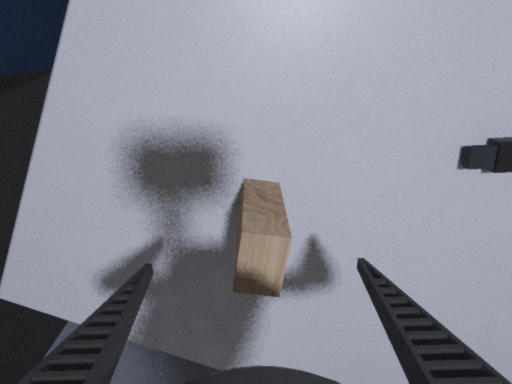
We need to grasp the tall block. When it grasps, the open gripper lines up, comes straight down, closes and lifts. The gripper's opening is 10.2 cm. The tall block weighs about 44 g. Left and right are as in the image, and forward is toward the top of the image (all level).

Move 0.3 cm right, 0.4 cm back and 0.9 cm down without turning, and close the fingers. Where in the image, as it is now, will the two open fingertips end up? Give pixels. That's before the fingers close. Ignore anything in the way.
[163, 264] and [356, 259]

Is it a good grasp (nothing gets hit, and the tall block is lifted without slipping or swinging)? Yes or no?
Yes

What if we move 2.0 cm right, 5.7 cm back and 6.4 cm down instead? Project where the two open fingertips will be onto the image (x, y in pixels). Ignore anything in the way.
[212, 283] and [351, 280]

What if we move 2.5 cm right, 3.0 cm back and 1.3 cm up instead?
[202, 334] and [407, 328]

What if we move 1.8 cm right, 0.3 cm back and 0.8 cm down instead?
[191, 264] and [386, 259]

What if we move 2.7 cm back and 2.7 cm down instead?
[169, 281] and [339, 276]

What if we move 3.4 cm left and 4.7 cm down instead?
[117, 225] and [281, 221]

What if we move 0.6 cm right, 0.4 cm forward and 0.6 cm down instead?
[167, 253] and [366, 248]

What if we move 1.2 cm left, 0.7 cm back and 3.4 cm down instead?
[149, 245] and [320, 241]
